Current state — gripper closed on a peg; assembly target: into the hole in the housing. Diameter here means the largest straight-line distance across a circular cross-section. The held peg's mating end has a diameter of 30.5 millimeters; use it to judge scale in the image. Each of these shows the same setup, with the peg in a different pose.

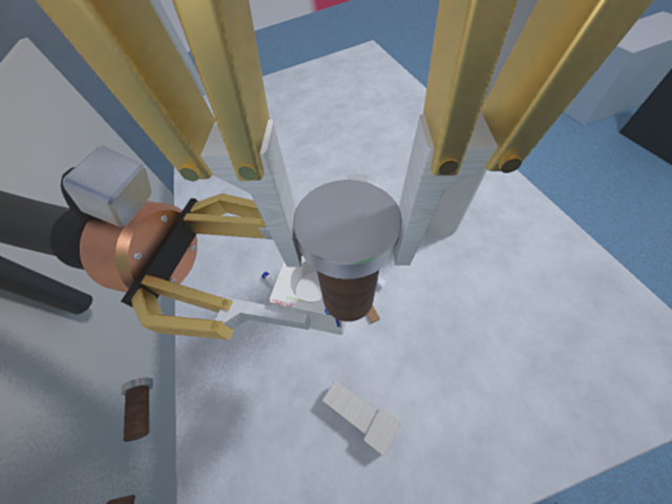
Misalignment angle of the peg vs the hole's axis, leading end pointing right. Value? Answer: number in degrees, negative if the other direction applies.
-2

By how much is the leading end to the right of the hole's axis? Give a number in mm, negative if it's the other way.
18.8

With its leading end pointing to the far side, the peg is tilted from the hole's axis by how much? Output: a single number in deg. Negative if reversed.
0

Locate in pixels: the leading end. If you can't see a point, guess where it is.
[348, 298]

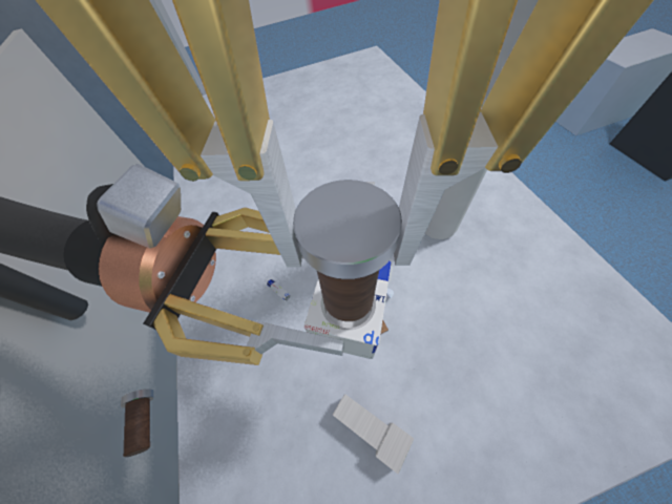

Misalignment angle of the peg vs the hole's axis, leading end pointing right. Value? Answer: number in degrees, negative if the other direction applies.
0

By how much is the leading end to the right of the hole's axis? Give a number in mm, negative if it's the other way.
0.0

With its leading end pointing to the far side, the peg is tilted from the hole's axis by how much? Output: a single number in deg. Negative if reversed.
0

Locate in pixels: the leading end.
[348, 298]

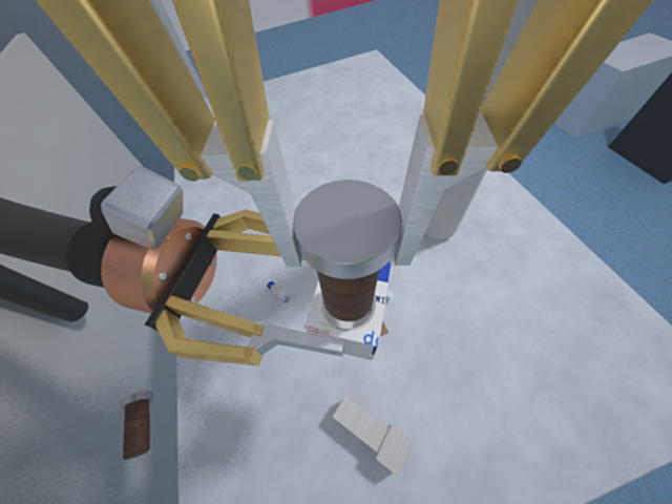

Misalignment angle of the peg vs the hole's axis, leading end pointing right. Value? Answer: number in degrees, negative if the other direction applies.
0

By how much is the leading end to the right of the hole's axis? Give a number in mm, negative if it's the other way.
0.0

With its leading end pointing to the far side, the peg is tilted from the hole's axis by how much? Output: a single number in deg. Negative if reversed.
0

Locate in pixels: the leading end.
[348, 298]

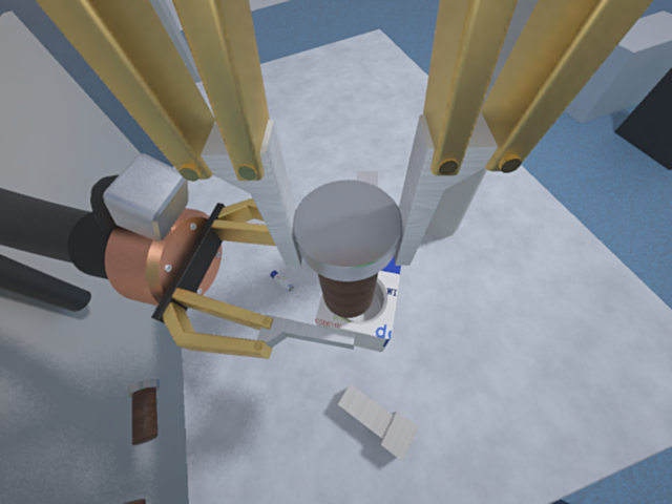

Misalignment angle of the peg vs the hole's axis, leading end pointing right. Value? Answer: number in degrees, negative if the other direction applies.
0

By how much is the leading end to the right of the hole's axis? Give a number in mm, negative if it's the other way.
-7.0

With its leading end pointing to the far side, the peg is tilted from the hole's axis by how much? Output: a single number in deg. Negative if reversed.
0

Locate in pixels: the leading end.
[348, 294]

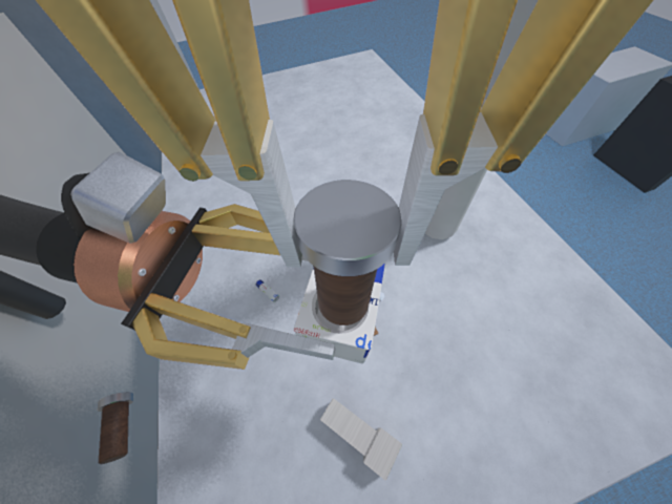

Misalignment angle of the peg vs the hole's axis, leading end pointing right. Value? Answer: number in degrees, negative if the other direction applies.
0

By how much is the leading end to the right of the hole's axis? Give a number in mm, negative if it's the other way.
1.9

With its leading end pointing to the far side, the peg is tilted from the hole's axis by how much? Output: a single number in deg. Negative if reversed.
-3

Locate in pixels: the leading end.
[343, 302]

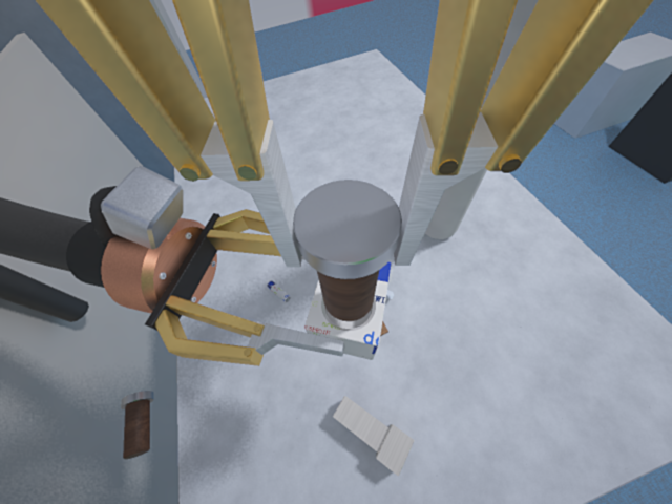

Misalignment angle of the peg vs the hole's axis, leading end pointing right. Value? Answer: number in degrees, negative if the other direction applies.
0

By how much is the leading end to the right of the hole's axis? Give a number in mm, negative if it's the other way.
0.0

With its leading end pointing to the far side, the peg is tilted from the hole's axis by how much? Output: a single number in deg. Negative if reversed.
0

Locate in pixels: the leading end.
[348, 298]

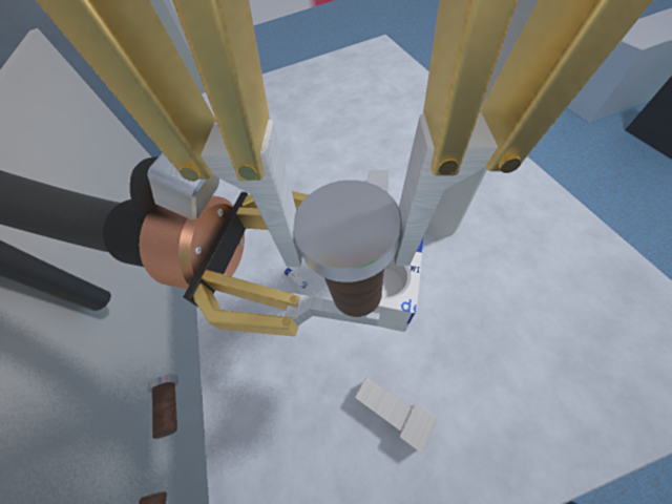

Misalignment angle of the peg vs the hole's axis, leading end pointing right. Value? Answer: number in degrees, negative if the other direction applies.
2

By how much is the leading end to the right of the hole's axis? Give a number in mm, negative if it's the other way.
-15.3

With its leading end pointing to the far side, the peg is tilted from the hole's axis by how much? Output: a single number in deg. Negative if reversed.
2

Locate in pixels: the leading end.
[357, 293]

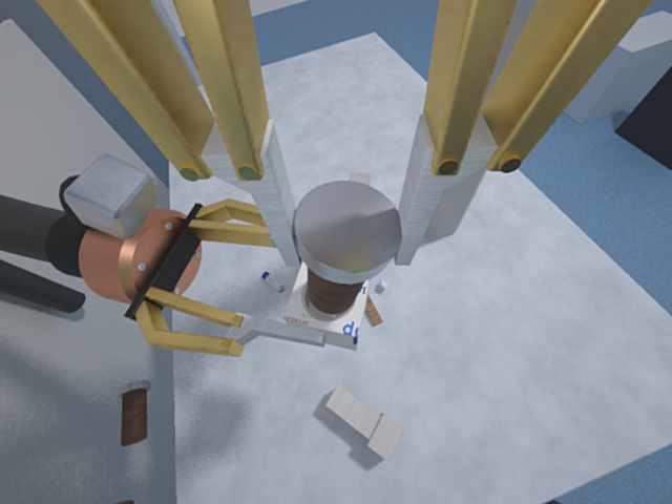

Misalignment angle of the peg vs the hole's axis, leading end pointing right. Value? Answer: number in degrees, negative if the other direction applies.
-8

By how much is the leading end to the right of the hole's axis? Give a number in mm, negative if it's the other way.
2.3

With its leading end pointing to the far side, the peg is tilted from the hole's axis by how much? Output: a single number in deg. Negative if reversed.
5

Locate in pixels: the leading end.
[332, 290]
